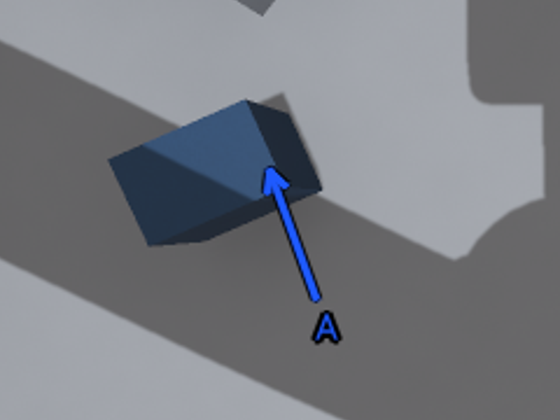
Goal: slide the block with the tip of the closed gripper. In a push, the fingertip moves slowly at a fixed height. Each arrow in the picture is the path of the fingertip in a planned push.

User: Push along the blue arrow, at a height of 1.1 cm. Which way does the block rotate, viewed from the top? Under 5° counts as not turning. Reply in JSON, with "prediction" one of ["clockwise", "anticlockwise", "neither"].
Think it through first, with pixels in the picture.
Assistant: The push goes from (315, 298) to (269, 171).
In the picture, it goes mostly up.
The center of mass is at (223, 175). Projected to the push's height, it's at (231, 176).
The push's line passes right of the center of mass.
Pushing up, right of the center of mass, turns it counterclockwise.
Answer: {"prediction": "anticlockwise"}
